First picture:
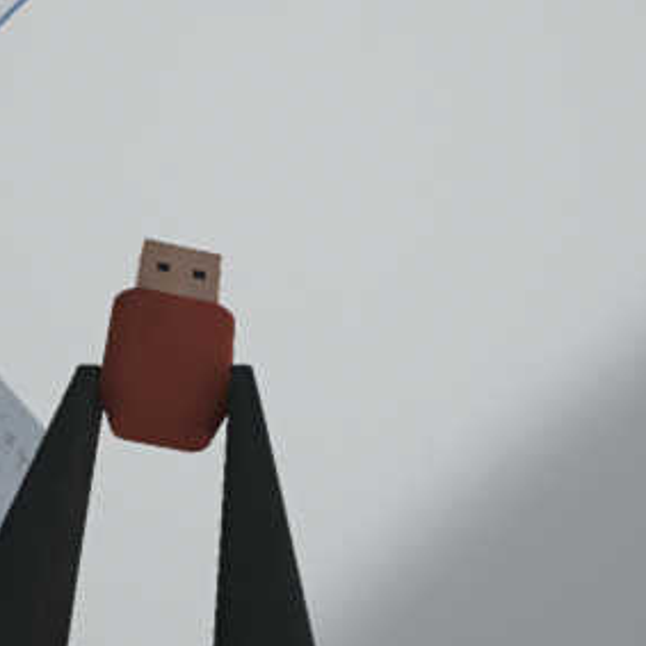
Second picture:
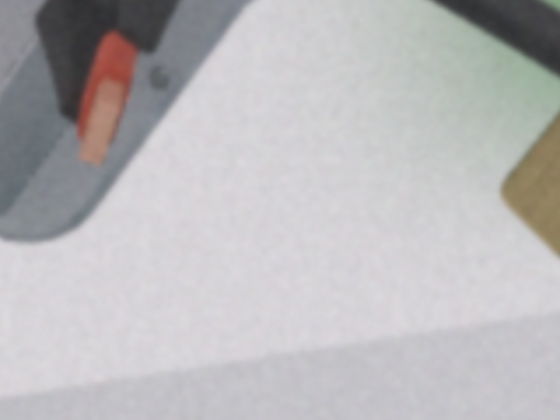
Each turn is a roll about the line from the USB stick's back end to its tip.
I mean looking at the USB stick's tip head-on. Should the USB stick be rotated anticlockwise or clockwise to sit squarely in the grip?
Clockwise
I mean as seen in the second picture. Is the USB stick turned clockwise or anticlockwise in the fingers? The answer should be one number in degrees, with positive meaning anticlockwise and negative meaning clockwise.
+16.3
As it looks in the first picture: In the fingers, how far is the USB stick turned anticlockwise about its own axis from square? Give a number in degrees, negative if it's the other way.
-16.3
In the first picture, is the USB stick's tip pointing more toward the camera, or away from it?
Away
